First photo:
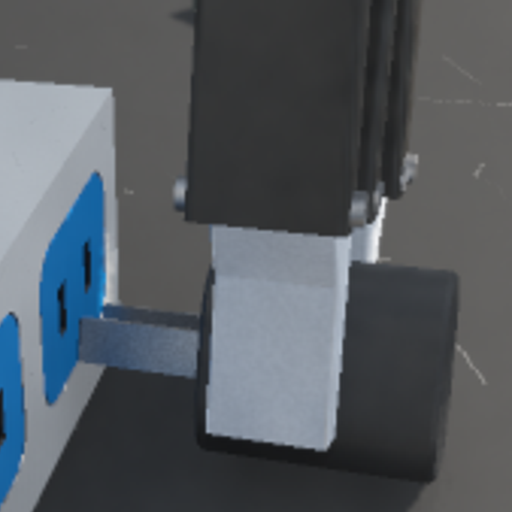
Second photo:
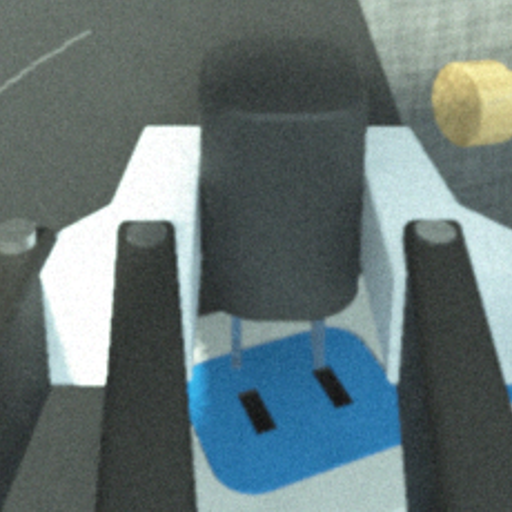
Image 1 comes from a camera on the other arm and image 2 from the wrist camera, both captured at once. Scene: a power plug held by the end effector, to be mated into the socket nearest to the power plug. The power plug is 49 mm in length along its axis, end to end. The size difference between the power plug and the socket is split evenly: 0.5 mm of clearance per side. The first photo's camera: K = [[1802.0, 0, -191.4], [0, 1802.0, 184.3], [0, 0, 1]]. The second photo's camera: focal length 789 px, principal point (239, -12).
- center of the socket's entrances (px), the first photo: (75, 287)
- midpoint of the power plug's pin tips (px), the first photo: (90, 331)
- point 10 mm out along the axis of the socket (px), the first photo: (144, 295)
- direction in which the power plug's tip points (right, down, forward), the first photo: [-0.92, -0.09, 0.39]
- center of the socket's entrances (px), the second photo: (295, 398)
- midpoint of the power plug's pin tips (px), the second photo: (276, 355)
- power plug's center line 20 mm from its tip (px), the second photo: (278, 247)
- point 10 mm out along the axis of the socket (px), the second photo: (297, 344)
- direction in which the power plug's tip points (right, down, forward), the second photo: [0.00, 0.95, 0.30]
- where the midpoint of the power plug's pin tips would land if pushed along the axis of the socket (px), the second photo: (276, 365)
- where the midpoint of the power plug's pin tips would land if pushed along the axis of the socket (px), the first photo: (76, 329)
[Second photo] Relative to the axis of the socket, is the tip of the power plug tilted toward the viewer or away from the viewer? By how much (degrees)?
0°
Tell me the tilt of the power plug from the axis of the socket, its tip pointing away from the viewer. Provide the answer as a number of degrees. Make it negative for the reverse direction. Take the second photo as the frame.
0
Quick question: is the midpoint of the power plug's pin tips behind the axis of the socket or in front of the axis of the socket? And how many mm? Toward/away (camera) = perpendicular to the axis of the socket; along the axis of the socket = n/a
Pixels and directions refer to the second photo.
behind, 6 mm
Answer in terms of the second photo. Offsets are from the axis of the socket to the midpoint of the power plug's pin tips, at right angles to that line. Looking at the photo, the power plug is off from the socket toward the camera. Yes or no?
No
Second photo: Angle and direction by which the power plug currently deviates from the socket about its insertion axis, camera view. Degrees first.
22° clockwise
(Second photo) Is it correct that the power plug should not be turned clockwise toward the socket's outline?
Yes
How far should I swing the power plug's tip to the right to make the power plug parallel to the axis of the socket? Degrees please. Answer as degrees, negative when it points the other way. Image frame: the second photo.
-1
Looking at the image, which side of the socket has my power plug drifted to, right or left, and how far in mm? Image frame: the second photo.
Left, 3 mm
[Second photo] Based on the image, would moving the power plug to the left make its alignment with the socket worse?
Yes
